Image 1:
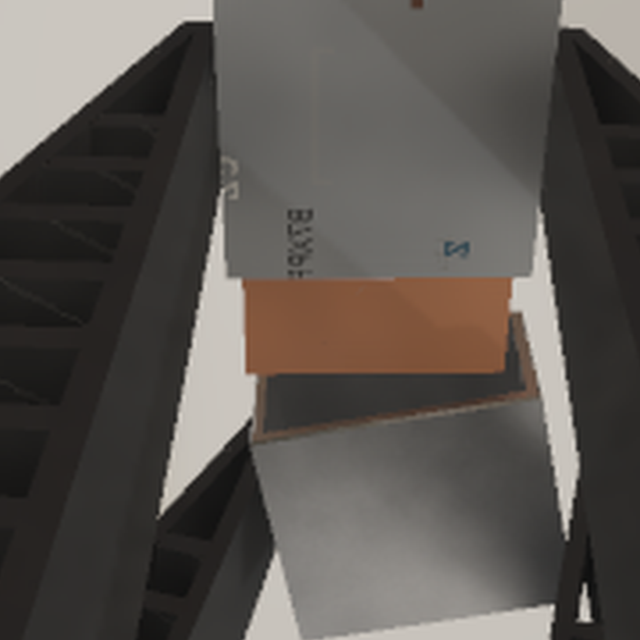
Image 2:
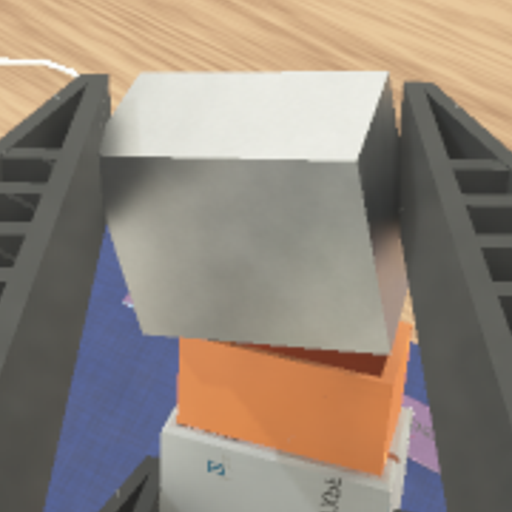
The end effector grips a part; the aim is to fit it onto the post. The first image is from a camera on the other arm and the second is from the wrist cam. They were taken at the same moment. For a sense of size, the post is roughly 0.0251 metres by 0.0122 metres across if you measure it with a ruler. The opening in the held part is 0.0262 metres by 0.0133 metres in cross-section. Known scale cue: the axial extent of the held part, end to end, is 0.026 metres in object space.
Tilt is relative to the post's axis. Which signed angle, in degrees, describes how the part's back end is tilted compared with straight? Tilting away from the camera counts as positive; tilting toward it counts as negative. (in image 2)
-9°
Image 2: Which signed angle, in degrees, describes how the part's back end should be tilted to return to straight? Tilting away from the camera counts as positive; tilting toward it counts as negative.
+9°
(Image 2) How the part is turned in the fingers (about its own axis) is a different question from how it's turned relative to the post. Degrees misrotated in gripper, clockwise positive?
+16°
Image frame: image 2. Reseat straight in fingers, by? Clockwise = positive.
-16°
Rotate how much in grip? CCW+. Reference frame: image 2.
+16°
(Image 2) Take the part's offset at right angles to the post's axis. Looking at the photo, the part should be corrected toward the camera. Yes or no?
No
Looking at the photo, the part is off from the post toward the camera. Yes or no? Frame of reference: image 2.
Yes
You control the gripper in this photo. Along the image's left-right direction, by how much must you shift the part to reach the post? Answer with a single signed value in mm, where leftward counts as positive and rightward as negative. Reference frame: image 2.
-2 mm
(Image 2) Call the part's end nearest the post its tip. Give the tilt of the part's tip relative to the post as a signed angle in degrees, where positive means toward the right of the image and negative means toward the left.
+13°
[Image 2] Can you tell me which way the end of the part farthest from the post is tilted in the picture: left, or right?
Left
